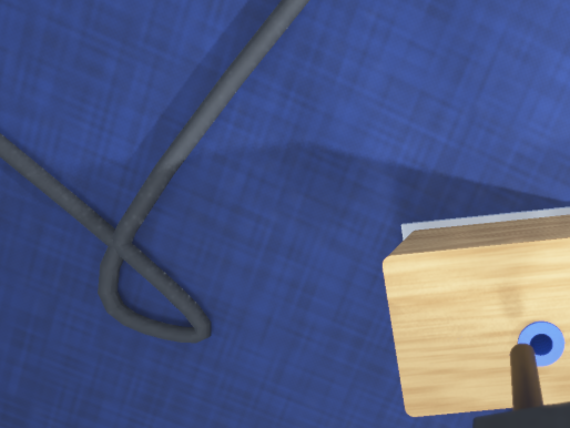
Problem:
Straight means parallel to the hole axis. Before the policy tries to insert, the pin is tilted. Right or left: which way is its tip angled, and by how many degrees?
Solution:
Right, 2 degrees
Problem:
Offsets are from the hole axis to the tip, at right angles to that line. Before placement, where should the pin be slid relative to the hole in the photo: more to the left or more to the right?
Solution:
It should be slid more to the right.
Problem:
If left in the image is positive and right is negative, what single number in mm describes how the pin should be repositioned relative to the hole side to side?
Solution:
-5.7 mm
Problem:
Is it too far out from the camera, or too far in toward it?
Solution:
Too far in toward the camera, 4.6 mm.
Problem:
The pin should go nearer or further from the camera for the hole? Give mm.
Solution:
Further, 4.6 mm.
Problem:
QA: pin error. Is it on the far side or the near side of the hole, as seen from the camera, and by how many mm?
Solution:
Near side, 4.6 mm
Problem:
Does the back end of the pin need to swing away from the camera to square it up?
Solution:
No
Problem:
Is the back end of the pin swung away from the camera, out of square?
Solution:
Yes
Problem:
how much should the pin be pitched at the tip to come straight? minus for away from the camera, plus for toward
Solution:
-2°
